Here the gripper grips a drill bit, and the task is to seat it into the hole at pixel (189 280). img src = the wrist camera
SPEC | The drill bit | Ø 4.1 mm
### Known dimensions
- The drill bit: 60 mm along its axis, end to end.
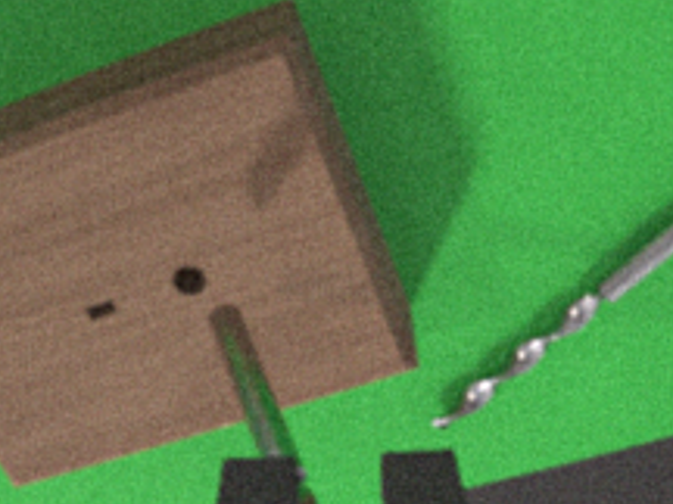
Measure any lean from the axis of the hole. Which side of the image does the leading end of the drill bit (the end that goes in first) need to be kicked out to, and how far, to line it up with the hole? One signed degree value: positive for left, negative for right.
-19°
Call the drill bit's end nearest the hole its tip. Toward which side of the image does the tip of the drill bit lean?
Left
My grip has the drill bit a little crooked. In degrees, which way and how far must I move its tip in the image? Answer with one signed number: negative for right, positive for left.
-19°
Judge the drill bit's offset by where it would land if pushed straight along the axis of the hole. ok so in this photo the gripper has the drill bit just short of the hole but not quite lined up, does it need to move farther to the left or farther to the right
farther to the left
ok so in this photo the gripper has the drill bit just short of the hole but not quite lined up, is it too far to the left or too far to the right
too far to the right
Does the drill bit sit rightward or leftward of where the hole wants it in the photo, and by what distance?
Rightward, 4.9 mm
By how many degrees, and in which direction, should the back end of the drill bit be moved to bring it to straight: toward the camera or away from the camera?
8°, toward the camera
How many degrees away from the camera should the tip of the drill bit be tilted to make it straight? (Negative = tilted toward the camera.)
8°
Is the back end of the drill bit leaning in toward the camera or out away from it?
away
